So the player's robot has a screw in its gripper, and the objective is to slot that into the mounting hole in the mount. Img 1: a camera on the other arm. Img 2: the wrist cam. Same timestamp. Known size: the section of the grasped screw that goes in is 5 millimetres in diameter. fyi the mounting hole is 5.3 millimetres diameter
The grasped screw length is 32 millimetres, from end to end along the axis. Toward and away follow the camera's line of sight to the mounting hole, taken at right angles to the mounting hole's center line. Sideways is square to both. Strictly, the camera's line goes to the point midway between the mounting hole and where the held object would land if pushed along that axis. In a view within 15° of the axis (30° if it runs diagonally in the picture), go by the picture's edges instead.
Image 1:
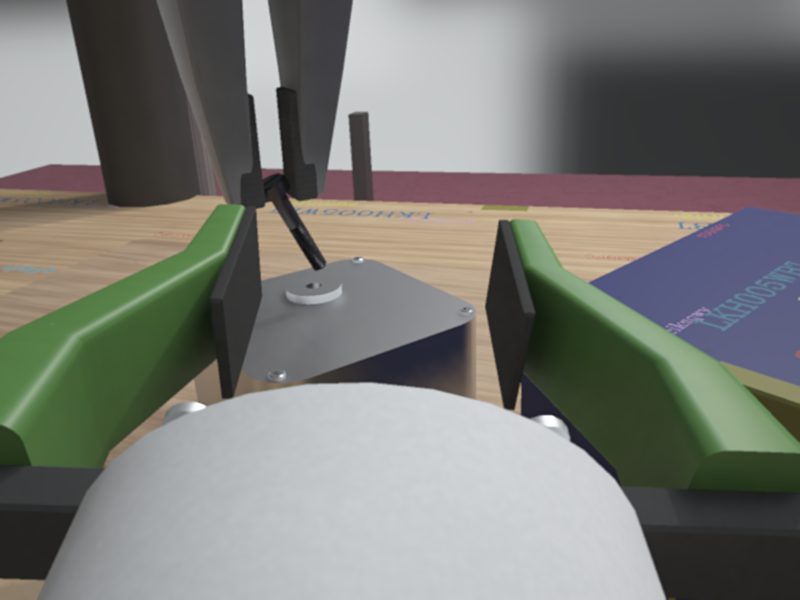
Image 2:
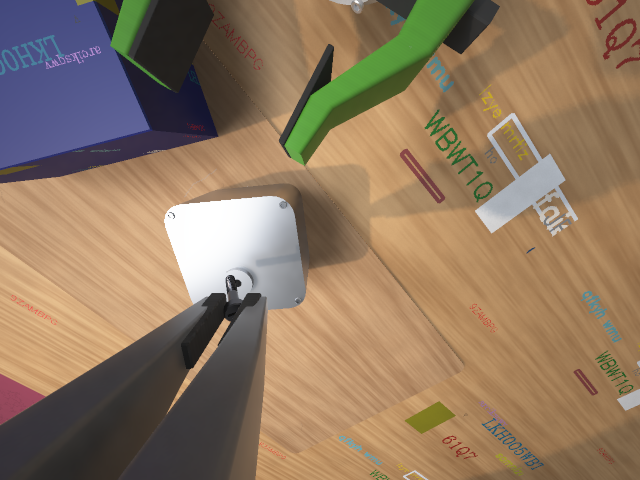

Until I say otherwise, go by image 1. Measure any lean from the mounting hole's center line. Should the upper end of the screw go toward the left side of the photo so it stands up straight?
No
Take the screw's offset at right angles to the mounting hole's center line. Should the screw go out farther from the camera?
Yes
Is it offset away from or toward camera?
Toward
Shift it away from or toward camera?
Away
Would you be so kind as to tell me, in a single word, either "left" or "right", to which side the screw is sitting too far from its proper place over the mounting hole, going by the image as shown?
right
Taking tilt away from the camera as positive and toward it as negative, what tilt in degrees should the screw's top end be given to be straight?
+10°
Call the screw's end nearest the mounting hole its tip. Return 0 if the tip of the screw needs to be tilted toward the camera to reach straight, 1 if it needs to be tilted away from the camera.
0
